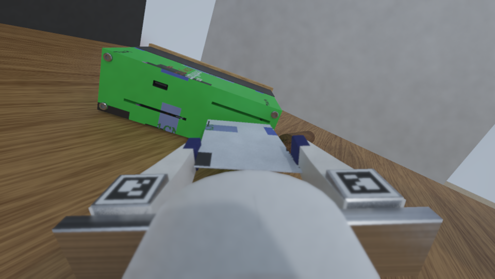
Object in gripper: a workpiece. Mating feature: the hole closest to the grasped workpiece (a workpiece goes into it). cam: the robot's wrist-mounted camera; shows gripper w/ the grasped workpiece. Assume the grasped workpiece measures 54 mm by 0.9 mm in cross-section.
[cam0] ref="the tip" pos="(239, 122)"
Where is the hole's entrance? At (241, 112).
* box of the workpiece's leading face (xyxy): [209, 119, 268, 125]
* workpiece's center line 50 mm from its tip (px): (244, 143)
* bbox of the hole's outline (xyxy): [211, 101, 270, 123]
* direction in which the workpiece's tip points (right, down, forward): [-0.10, -0.34, 0.93]
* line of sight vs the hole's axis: 16°
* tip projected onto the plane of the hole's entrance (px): (239, 118)
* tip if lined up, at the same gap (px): (241, 116)
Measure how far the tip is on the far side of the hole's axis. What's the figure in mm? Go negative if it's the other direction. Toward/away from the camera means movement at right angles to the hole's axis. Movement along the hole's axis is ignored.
+5.4
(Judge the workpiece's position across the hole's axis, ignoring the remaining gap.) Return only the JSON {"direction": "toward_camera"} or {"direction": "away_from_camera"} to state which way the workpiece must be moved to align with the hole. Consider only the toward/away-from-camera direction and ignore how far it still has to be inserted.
{"direction": "toward_camera"}
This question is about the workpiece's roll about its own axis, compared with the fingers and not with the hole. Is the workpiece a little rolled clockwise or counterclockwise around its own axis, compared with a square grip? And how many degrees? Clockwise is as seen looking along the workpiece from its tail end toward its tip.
clockwise, 8°
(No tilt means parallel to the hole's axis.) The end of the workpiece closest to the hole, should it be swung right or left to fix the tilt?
It should be swung right.
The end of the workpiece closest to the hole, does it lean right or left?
It leans left.
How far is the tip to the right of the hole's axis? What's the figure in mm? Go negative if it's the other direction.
-1.2
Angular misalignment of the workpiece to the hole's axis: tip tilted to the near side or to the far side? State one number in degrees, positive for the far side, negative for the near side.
+4
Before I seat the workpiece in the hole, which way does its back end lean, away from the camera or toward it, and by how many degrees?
Toward the camera, by 4 degrees.
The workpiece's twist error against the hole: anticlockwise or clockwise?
The twist error is anticlockwise.
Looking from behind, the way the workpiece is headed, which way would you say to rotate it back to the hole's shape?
Clockwise.
